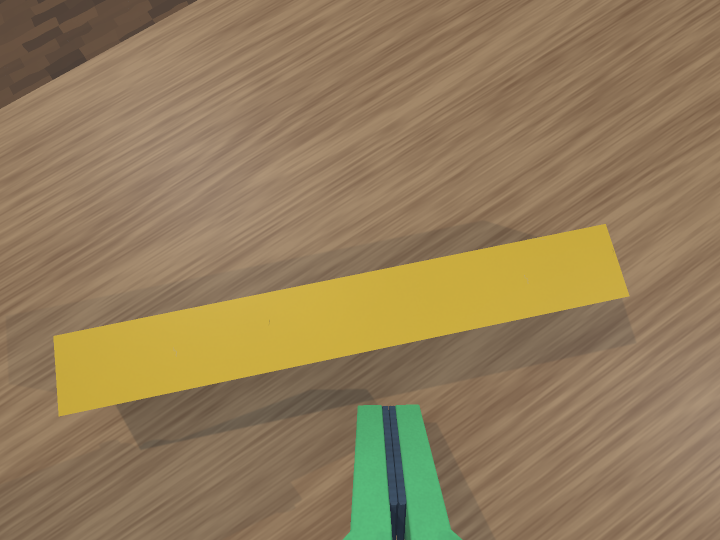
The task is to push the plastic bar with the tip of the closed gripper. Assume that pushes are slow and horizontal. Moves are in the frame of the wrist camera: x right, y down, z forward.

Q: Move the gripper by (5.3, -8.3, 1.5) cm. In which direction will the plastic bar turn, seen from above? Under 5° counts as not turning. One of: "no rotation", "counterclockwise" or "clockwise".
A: counterclockwise

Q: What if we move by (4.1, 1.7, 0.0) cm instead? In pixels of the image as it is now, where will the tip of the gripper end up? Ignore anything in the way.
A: (499, 468)
